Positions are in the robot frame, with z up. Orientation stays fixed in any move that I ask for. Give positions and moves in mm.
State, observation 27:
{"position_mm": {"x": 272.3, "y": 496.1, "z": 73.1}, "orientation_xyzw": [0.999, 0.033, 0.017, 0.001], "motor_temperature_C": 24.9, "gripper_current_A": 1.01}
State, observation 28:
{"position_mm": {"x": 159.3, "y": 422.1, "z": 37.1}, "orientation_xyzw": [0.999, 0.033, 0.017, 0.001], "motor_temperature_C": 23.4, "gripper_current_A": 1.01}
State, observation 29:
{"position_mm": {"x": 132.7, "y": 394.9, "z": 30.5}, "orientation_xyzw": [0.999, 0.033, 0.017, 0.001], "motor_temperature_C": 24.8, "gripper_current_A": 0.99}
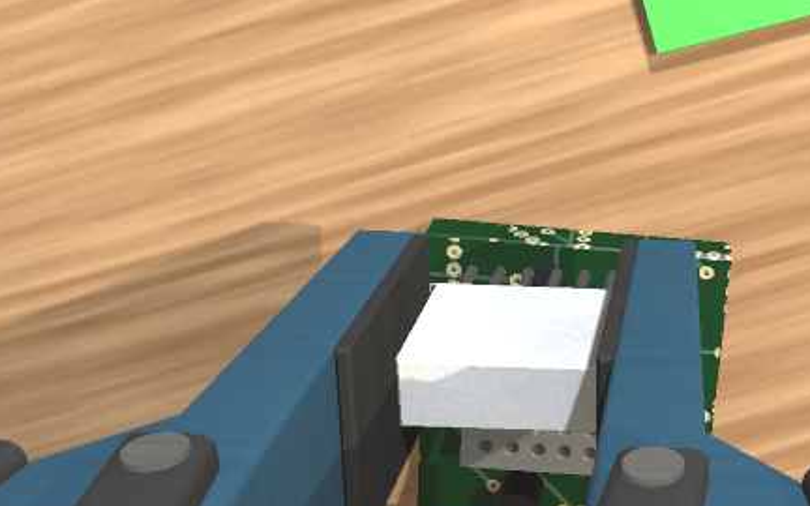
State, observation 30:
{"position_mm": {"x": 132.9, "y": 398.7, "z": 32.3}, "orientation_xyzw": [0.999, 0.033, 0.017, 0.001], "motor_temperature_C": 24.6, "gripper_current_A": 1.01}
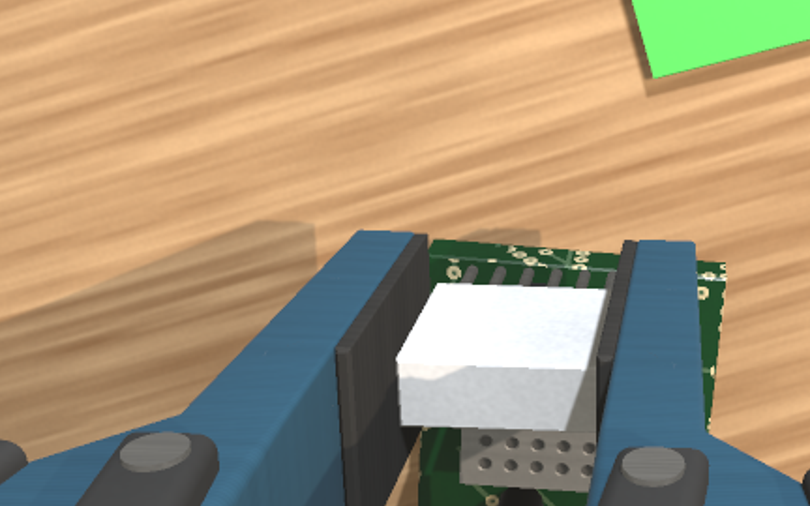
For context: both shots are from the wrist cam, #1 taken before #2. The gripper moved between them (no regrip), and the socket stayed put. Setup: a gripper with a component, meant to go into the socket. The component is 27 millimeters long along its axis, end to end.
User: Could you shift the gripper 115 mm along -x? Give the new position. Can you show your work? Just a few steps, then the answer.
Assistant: Now at {"x": 132.9, "y": 398.7, "z": 32.3}
Move by {"x": -115.0, "y": 0.0, "z": 0.0}
x: 132.9 - 115.0 = 17.9
y: 398.7 + 0.0 = 398.7
z: 32.3 + 0.0 = 32.3
Answer: {"x": 17.9, "y": 398.7, "z": 32.3}
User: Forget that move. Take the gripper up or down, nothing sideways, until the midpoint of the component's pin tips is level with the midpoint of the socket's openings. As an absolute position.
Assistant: {"x": 132.9, "y": 398.7, "z": 26.9}
